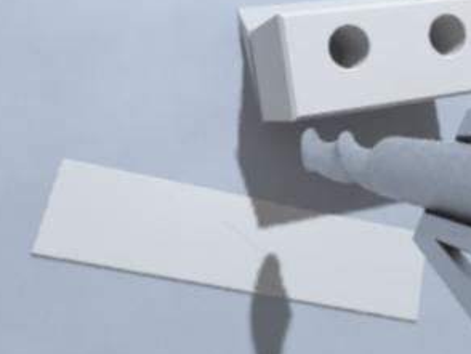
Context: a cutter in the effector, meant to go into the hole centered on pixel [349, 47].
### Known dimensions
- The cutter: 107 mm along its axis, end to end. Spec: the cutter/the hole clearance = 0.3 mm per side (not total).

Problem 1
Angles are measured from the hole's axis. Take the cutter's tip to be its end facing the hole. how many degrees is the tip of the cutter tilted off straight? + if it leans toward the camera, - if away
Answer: +2°
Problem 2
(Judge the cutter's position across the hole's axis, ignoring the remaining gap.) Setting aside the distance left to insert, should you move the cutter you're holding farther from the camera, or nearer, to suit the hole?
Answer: Farther
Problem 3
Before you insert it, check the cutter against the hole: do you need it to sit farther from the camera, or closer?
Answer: Farther
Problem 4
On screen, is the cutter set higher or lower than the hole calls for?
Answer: lower
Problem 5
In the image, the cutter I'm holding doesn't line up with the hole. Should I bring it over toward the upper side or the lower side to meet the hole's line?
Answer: upper
